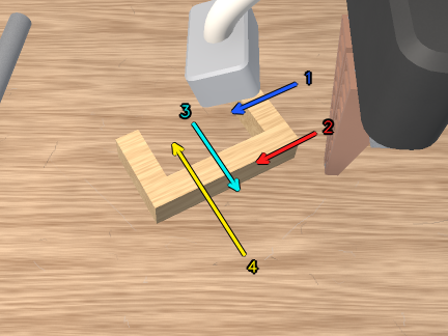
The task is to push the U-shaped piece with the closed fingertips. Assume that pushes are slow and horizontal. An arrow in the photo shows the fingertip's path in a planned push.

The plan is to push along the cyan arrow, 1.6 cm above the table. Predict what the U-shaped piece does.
It slides along with almost no turn.
